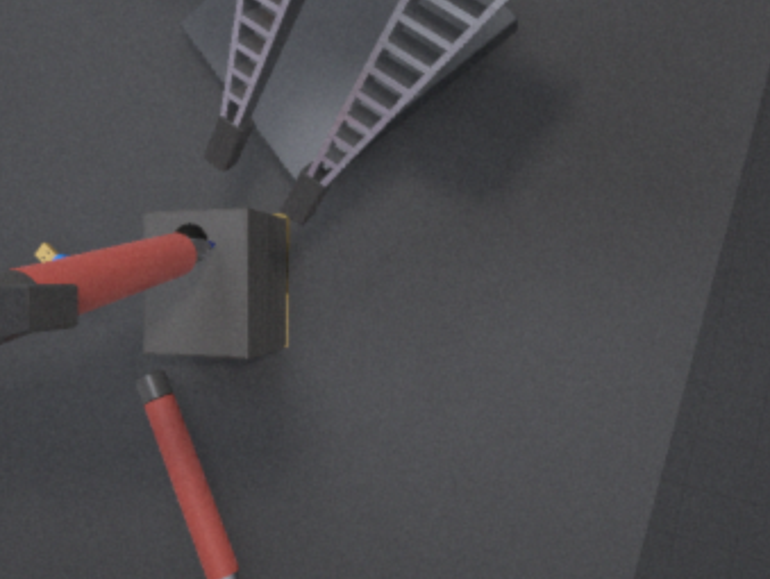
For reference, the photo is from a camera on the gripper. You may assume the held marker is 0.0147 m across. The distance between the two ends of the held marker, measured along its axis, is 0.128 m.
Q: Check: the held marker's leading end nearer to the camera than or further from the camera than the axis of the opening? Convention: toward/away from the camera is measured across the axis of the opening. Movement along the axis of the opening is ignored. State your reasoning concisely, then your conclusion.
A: Leading end at [213, 243], opening at [189, 243]
Gap along the axis ≈ 3.1 mm
Pushed straight in, it lands at [217, 244]
Its miss has a component of 27.7 px nearer to the camera
Scale that way ≈ 2.33 px/mm
Offset = 27.7 / 2.33 = 11.9 mm
Answer: Nearer

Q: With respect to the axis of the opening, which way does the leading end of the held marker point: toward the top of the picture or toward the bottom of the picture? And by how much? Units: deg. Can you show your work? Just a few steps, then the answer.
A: Leading end at [213, 243]
50 mm back along its center line: [154, 261]
If it were straight, that would be at [149, 235]
The difference has a component of 24.9 px toward the bottom of the picture
At about 3.2 px/mm, that's 24.9 / 3.2 = 7.8 mm
Its back end leans asin(7.8 / 50) = 9° that way, so its leading end points toward the top of the picture
Answer: Up, 9°

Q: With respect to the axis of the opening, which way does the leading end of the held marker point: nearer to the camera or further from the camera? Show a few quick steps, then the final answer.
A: Leading end at [213, 243]
50 mm back along its center line: [154, 261]
If it were straight, that would be at [149, 235]
The difference has a component of 6.7 px nearer to the camera
At about 2.83 px/mm, that's 6.7 / 2.83 = 2.4 mm
Its back end leans asin(2.4 / 50) = 3° that way, so its leading end points further from the camera
Answer: Further

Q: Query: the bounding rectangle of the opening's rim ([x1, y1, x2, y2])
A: [170, 223, 208, 264]

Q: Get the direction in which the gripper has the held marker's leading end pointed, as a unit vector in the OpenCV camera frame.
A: [0.33, -0.14, 0.93]
